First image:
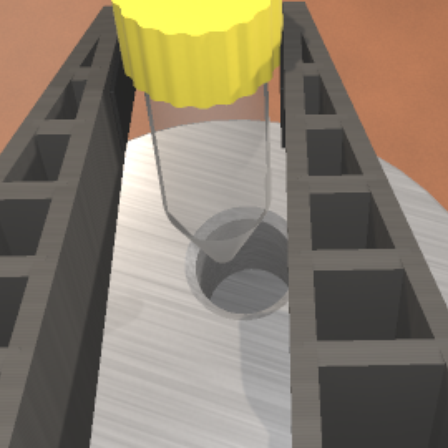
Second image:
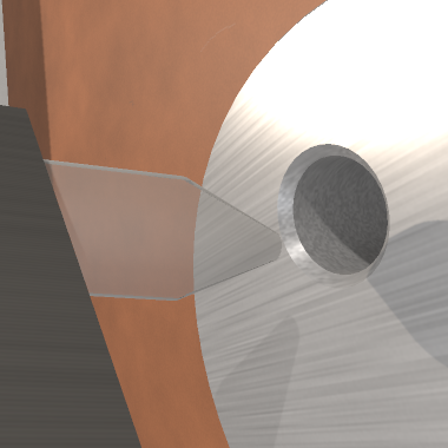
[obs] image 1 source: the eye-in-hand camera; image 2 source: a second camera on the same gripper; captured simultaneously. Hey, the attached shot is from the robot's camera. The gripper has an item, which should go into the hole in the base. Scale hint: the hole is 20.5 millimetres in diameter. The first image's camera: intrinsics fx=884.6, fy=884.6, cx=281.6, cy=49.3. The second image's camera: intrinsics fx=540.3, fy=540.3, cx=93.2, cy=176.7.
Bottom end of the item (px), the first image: (223, 252)
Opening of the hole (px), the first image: (244, 261)
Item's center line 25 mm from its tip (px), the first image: (214, 168)
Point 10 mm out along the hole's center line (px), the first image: (242, 240)
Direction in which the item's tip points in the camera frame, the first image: [0.01, 0.73, 0.68]
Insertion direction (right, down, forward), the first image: [0.02, 0.59, 0.81]
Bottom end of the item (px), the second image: (272, 246)
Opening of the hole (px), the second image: (326, 215)
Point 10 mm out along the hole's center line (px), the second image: (279, 219)
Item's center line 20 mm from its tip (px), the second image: (159, 236)
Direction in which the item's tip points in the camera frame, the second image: [0.96, 0.11, 0.25]
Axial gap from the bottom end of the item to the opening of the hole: 11 mm
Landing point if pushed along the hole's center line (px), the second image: (324, 240)
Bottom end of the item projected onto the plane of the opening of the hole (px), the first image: (227, 274)
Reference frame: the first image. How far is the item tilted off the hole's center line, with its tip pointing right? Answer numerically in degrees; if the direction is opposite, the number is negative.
-2
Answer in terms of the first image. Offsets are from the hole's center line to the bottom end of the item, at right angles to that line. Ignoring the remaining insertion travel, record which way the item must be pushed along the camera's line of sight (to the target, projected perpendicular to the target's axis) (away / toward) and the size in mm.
Away, 2 mm
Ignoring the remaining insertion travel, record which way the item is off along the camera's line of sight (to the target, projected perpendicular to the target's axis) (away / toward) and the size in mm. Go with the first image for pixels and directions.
Toward, 2 mm
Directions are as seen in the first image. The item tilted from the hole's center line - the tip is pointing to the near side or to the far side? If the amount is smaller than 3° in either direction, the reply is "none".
Near side
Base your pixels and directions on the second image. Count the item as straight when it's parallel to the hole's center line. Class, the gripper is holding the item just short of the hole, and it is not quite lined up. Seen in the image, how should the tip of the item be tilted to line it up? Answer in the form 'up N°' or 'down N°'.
up 10°
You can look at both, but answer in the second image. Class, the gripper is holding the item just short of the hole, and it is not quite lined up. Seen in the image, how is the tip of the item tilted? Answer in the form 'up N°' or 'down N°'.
down 10°
